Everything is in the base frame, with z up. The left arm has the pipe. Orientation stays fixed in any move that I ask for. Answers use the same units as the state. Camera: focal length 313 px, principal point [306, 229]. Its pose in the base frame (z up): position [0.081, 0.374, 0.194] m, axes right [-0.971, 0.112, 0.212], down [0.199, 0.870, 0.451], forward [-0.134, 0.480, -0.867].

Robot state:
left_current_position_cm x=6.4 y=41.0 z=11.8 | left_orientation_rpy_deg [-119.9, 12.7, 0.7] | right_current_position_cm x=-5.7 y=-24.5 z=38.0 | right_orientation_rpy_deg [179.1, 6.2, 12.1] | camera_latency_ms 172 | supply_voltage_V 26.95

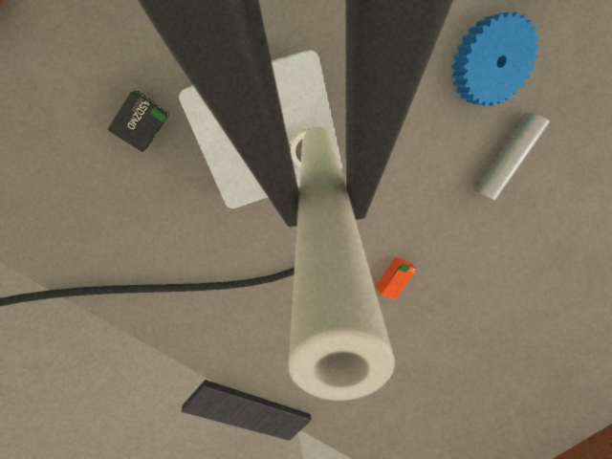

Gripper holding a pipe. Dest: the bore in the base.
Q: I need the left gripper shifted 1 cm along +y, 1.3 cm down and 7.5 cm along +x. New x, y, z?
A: x=13.9 y=42.0 z=10.5

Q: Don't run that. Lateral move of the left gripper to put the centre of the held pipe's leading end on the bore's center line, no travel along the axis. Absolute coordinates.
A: x=6.2 y=42.1 z=11.8
